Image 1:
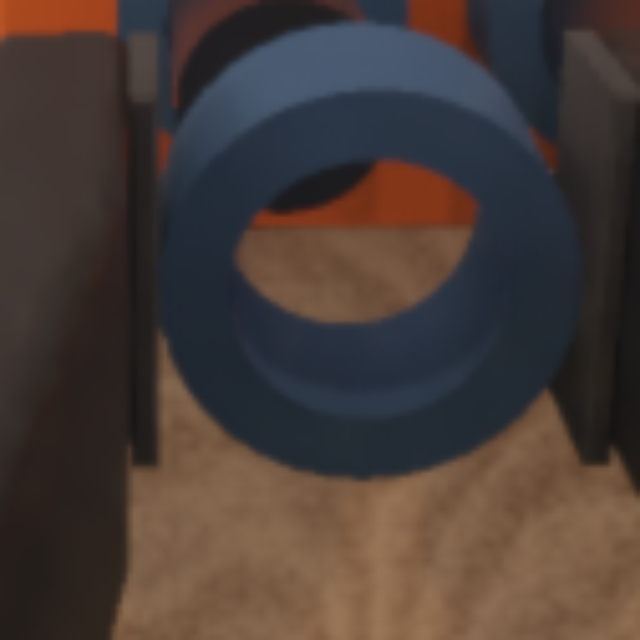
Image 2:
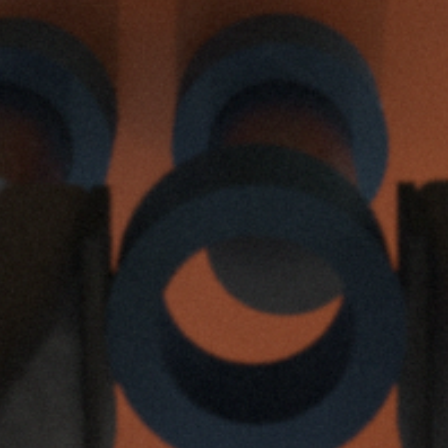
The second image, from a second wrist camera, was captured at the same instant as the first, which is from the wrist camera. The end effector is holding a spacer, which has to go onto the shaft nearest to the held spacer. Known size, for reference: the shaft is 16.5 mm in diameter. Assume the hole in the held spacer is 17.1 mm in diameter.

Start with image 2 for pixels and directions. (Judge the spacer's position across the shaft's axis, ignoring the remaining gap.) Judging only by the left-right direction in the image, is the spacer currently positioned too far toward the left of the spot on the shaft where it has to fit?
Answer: Yes
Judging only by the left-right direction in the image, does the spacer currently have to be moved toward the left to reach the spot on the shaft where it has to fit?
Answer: No
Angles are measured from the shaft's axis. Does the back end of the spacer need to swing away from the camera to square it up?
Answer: Yes
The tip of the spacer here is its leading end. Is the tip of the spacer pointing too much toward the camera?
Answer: No
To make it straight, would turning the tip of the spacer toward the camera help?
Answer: Yes
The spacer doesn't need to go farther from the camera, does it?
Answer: Yes, it does.
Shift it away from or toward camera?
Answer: Away
